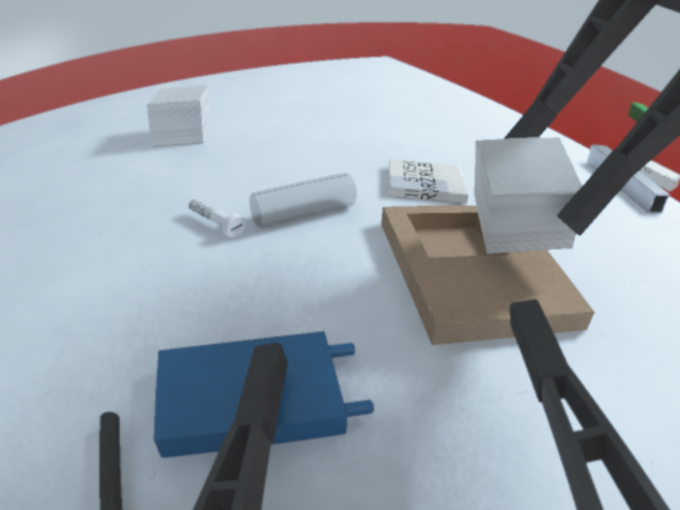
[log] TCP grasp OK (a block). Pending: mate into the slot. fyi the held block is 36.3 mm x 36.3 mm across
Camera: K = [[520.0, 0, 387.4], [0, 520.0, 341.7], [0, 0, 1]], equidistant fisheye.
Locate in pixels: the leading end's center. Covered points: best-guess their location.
[521, 221]

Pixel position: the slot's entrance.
[456, 232]

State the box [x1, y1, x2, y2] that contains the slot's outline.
[406, 212, 509, 257]

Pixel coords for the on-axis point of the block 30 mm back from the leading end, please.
[528, 166]

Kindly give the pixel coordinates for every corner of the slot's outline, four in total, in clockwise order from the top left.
[406, 213], [478, 212], [509, 254], [429, 257]

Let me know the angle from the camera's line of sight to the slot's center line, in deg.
60°

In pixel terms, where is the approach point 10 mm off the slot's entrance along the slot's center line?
[459, 214]

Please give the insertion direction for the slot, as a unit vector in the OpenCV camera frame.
[-0.09, 0.73, 0.68]

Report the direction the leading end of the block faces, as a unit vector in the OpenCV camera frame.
[0.09, 0.54, 0.83]

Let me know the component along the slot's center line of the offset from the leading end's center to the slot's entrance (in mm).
16.4 mm

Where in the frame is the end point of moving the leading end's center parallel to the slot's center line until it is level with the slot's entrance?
[512, 252]

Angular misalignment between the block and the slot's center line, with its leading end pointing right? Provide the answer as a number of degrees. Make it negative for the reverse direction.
7

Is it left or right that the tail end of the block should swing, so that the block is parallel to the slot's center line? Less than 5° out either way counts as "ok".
Right

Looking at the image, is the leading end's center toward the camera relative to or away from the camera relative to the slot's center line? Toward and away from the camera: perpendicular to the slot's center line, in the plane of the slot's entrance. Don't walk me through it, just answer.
Toward

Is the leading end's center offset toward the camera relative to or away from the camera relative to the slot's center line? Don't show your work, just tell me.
Toward

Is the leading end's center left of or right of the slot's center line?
Right

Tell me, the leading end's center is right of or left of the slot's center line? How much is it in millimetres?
Right, 27.0 mm

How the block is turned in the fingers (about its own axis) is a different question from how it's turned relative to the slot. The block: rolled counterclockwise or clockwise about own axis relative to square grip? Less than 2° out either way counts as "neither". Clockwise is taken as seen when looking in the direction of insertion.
Clockwise

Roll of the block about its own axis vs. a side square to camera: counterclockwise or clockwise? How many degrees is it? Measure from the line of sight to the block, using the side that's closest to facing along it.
Counterclockwise, 17°

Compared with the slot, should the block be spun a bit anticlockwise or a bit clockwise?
anticlockwise

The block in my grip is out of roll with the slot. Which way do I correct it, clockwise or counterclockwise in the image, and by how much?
Counterclockwise, by 11°.

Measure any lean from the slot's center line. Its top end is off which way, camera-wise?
Toward the camera.

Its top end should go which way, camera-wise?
Away from the camera.

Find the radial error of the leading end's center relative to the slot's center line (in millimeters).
27.5 mm

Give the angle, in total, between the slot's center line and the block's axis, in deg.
17°
